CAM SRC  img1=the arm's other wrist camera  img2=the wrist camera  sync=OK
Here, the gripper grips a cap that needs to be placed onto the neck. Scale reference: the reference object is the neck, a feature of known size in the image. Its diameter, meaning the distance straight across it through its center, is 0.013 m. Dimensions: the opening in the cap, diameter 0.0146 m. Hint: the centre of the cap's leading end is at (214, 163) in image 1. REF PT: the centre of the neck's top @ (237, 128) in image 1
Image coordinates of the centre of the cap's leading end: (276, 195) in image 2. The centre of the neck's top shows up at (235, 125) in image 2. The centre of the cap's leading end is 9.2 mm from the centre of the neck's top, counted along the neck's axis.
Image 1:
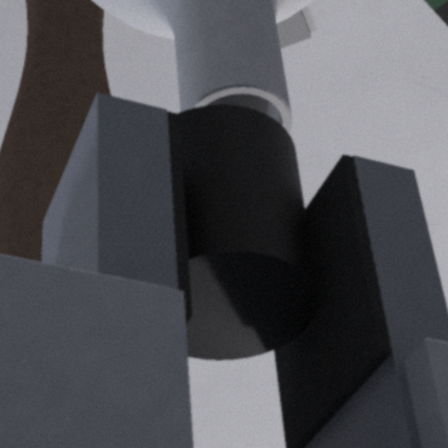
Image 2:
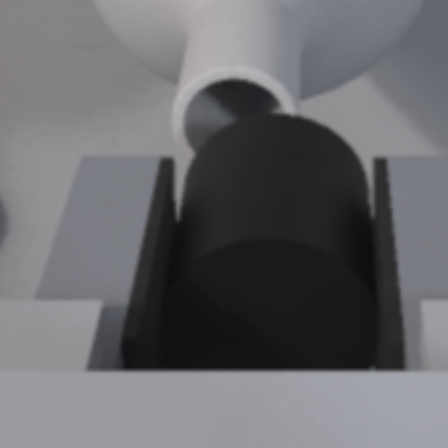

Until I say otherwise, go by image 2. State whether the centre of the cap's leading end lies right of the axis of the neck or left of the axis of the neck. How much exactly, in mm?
right, 4.7 mm
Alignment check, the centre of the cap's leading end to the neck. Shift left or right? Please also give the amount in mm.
left, 4.7 mm
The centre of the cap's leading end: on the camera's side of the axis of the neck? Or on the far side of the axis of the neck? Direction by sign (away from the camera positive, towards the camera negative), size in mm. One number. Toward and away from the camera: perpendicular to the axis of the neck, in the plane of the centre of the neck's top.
1.7
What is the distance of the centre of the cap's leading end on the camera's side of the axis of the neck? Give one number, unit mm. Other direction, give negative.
-1.7
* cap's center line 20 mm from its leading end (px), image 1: (228, 308)
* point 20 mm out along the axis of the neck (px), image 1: (253, 258)
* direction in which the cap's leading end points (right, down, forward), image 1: [-0.03, -0.80, 0.60]
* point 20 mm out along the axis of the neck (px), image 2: (220, 243)
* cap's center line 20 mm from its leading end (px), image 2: (269, 333)
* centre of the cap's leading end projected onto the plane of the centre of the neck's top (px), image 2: (279, 144)
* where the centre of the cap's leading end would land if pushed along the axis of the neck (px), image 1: (208, 106)
